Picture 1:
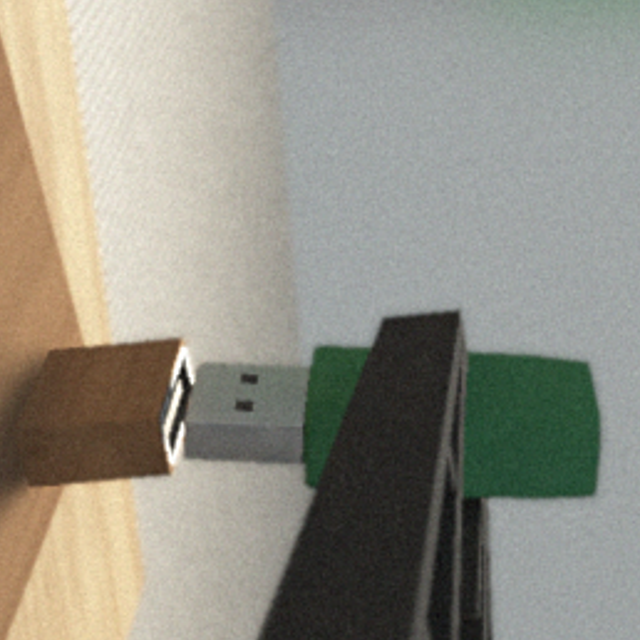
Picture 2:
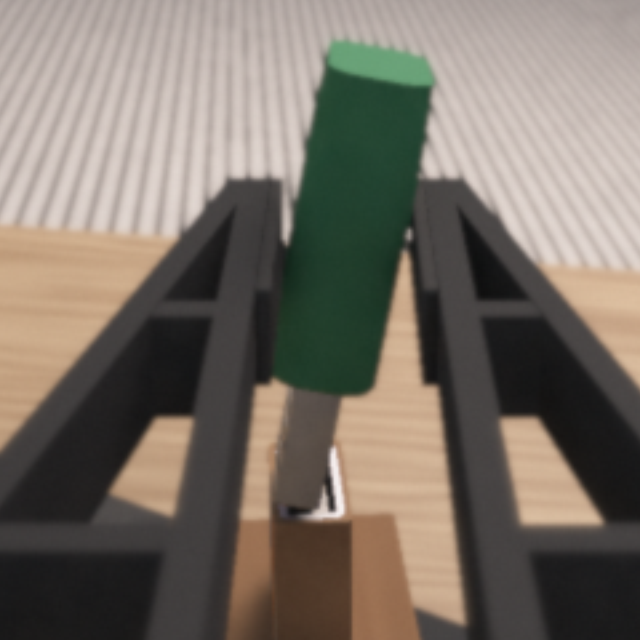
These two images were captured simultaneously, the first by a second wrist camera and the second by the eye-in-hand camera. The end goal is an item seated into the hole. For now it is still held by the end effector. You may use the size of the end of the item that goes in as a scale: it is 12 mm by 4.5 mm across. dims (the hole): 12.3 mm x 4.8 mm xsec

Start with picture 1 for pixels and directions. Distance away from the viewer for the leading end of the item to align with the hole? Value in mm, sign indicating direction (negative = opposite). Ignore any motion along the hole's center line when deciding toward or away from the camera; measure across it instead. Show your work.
Picture 1: tip at (190,409), hole at (177,404)
Picture 2: tip at (296,476), hole at (308,480)
Let g be the gap along the axis, d the offset away from picture 1's camera, and s the offset downward in picture 1
s ≈ 0.6 mm
In picture 1 it looks 1.2 mm out along the axis: 0.96 g + 0.26 d = 1.2
In picture 2 it looks -1.1 mm across the axis (right is positive): 0.52 d + 0.85 s = -1.1
Solving: g = 2.1 mm, d = -3.1 mm
So: 3.1

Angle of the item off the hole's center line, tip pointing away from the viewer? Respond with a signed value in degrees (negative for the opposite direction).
-8

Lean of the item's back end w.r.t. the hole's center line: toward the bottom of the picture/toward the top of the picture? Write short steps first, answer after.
Tip at (190,409)
30 mm back along its center line: (485,422)
If it were straight, that would be at (483,382)
The difference has a component of 41.0 px toward the bottom of the picture
At about 10.2 px/mm, that's 41.0 / 10.2 = 4.0 mm
Its back end leans asin(4.0 / 30) = 8° that way, so its tip points toward the top of the picture
So: Down
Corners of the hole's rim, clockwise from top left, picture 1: (183,351), (192,388), (171,459), (161,420)
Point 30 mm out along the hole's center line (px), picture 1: (464,377)
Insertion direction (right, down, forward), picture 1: [-0.98, 0.12, 0.13]
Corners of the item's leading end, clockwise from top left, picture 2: (275,444), (321,451), (319,512), (270,504)
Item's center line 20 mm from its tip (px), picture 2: (336,279)
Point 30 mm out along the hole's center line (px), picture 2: (306,187)
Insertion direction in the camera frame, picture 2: [0.00, 0.96, 0.27]
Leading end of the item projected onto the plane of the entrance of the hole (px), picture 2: (297,497)
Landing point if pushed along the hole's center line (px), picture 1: (170,411)

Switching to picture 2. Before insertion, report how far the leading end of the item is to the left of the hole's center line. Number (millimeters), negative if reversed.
1.1
